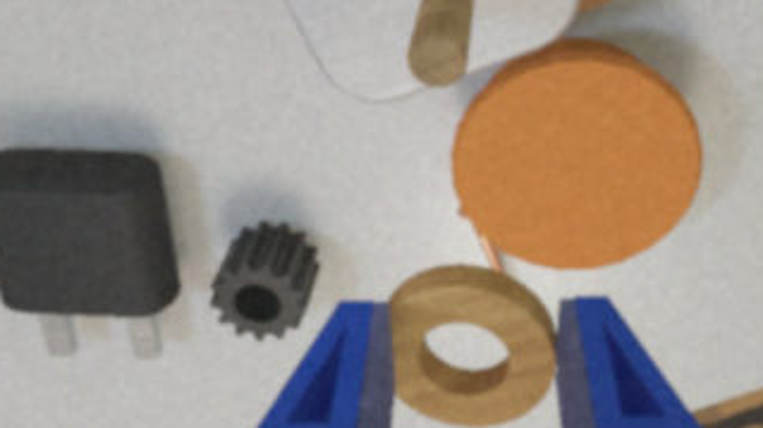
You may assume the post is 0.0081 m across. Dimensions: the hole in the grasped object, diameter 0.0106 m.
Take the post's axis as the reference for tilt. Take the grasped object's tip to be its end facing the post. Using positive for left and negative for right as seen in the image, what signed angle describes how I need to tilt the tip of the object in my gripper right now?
5°

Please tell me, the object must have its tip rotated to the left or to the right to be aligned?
To the left.

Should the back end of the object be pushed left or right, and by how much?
Right, 5°

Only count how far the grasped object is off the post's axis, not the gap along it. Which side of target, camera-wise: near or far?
Far.

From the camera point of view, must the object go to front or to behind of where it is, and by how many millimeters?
To front, 22 mm

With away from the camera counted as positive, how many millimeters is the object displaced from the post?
22 mm

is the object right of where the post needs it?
yes
